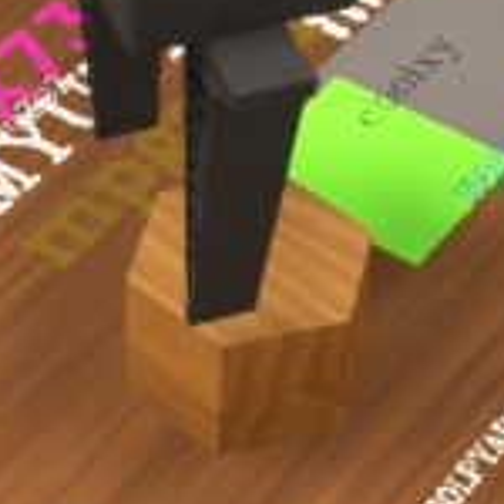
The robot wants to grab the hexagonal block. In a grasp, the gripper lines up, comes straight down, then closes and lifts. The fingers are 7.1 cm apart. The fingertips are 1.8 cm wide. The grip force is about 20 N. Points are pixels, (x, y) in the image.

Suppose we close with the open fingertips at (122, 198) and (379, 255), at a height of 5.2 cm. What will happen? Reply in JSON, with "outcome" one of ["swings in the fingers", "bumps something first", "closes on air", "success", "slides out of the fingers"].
{"outcome": "closes on air"}
